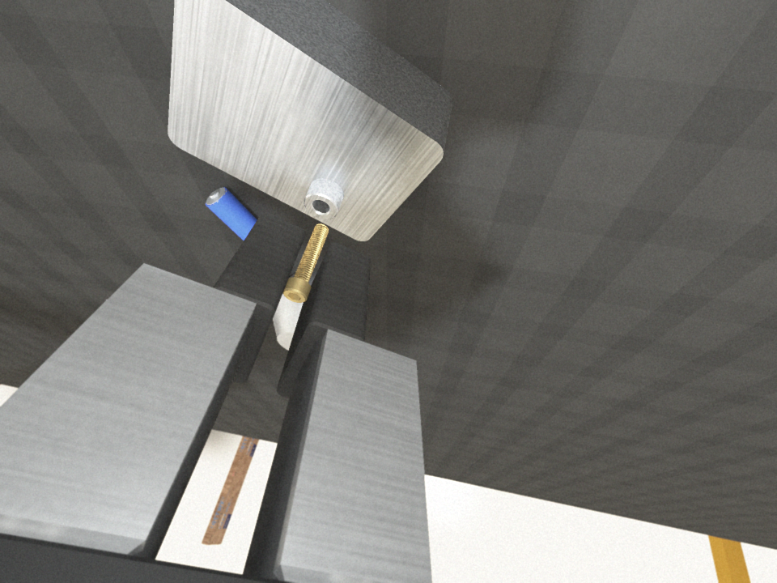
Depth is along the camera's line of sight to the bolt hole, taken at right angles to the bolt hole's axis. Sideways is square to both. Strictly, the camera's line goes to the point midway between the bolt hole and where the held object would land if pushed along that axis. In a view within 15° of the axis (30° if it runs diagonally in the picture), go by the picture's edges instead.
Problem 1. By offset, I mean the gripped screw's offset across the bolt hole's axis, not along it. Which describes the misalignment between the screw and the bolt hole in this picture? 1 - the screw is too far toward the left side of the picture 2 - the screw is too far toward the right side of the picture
2
